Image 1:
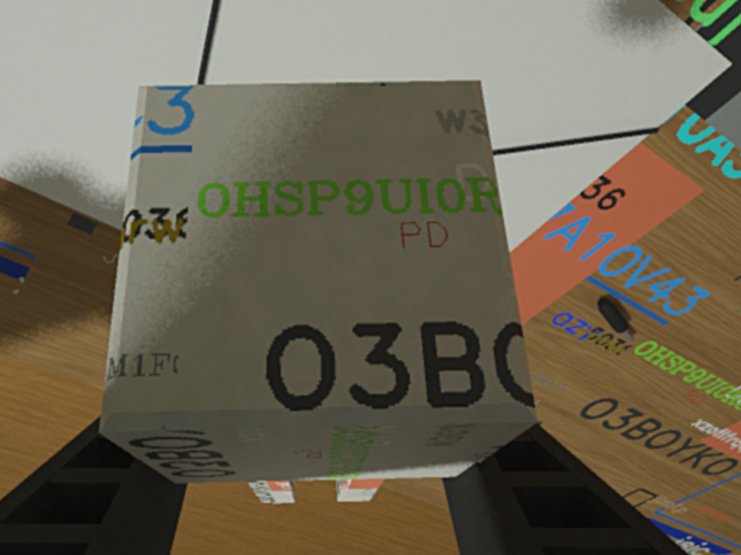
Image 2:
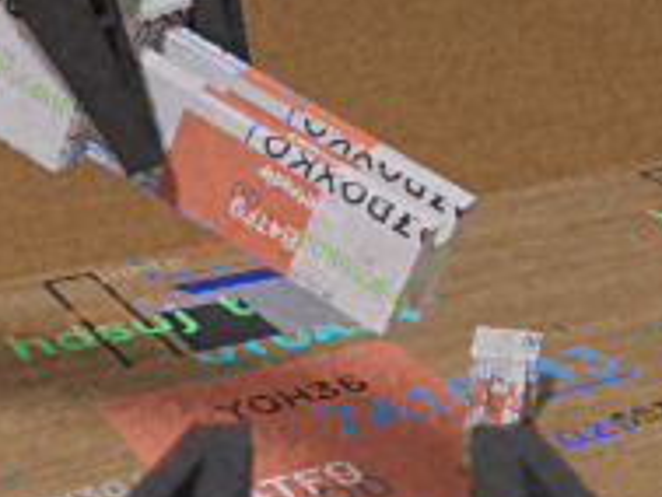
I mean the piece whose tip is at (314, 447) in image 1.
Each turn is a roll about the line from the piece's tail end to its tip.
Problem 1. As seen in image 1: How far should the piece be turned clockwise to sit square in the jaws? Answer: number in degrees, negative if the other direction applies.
2
